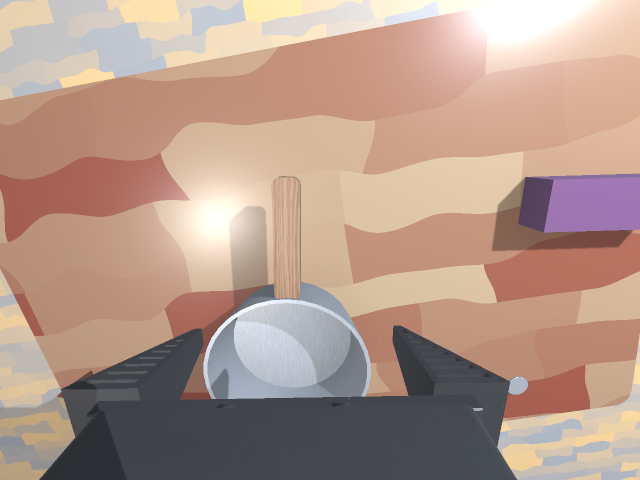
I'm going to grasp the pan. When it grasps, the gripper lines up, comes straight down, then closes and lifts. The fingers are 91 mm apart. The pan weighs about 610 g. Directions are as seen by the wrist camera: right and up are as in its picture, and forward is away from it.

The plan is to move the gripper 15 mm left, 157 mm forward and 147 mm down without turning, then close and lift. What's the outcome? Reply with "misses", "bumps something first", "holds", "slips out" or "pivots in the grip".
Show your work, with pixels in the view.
Open fingertips: (250, 431) and (340, 429)
Their height above the table: 51 mm
Way in: clear.
The fingers overlap it by 8 mm from their tips.
They meet a corner or a slope.
That's too steep for friction to hold.
Answer: slips out
